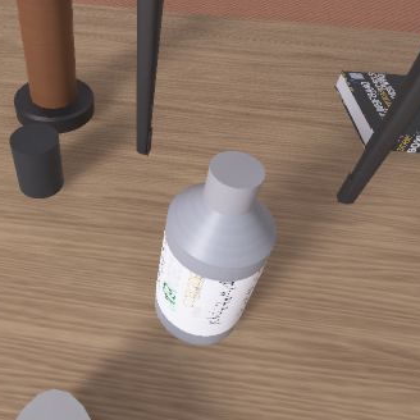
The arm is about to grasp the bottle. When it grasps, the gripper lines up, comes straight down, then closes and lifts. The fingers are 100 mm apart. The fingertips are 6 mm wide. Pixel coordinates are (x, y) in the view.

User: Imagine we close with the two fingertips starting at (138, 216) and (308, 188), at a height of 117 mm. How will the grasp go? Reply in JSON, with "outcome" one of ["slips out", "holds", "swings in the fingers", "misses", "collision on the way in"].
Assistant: {"outcome": "holds"}
